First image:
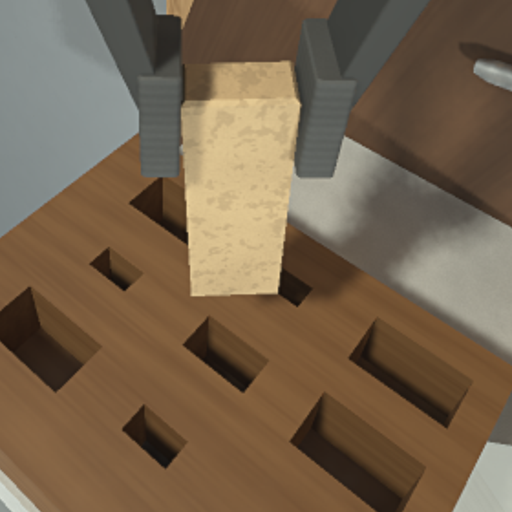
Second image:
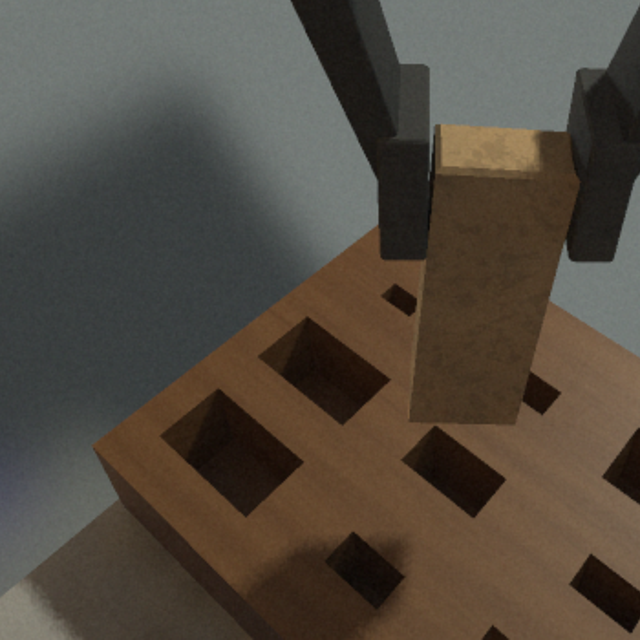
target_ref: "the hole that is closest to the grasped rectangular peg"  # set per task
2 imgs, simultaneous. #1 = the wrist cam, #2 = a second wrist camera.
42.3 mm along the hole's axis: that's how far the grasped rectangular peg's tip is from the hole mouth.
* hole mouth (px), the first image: x=225, y=352
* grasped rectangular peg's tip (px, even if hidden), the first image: x=233, y=276
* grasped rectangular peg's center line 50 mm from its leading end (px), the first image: x=236, y=171
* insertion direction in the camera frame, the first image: [-0.05, 0.71, 0.70]
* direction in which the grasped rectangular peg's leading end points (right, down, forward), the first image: [0.00, 0.69, 0.72]
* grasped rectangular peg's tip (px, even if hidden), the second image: x=461, y=401
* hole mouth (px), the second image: x=453, y=469
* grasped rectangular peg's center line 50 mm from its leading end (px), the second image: x=485, y=265
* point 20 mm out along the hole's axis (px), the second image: x=456, y=433
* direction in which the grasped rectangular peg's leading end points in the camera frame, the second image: [-0.11, 0.73, 0.67]
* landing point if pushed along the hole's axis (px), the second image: x=453, y=482
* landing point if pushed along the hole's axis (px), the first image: x=225, y=342
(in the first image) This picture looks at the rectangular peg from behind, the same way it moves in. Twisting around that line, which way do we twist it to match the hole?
Clockwise.
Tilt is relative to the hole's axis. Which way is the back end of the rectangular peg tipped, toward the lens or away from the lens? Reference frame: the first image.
Toward the lens
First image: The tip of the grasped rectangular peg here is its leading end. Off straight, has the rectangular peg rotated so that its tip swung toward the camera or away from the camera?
Away from the camera
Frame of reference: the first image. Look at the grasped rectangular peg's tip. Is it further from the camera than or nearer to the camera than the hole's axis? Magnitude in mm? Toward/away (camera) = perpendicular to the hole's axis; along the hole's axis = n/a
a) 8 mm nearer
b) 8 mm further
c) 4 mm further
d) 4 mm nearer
c
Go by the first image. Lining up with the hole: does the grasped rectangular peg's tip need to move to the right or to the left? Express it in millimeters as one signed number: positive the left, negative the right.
-1
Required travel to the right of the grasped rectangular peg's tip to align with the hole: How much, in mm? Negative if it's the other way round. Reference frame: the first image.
1
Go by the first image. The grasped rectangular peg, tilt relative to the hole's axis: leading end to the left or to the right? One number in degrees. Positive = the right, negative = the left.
3
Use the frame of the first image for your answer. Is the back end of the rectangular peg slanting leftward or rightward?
It slants leftward.
